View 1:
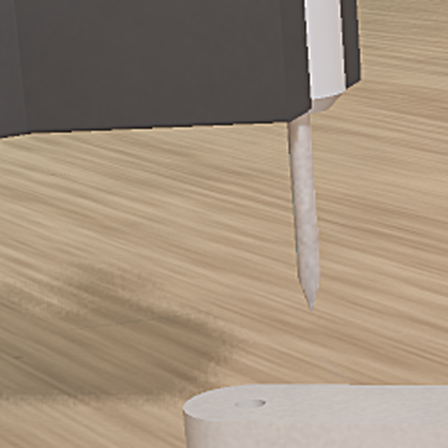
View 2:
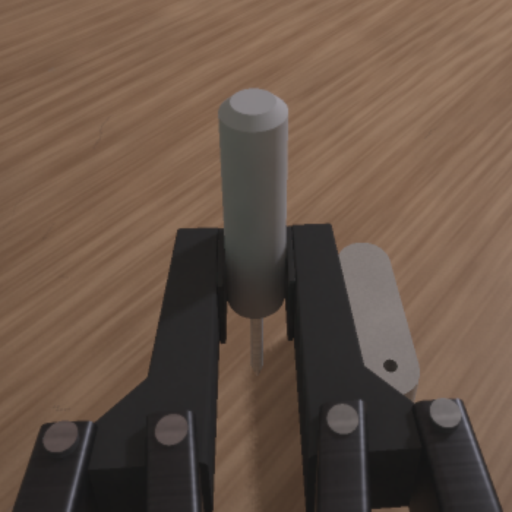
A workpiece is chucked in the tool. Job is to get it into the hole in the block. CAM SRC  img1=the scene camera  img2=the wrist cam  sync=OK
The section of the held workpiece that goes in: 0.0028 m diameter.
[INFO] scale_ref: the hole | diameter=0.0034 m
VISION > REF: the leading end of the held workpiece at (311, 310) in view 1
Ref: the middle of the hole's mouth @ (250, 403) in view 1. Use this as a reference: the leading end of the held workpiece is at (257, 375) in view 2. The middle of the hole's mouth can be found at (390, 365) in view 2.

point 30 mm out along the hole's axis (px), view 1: (229, 135)
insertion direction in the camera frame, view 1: [0.11, 0.96, 0.26]
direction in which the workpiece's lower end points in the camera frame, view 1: [0.11, 0.96, 0.26]
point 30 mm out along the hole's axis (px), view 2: (404, 278)
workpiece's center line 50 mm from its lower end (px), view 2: (254, 211)
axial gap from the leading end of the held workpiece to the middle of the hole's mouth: 3 mm
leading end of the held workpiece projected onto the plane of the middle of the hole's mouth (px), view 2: (257, 382)
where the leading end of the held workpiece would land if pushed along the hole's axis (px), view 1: (313, 330)

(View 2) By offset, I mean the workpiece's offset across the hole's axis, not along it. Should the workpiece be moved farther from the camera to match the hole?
Yes

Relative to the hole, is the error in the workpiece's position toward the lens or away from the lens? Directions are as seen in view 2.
Toward the lens

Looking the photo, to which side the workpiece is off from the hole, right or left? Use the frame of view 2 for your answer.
Left

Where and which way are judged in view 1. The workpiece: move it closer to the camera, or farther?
Closer

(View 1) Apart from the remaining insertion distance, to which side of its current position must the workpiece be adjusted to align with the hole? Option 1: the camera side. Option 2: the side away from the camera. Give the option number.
1
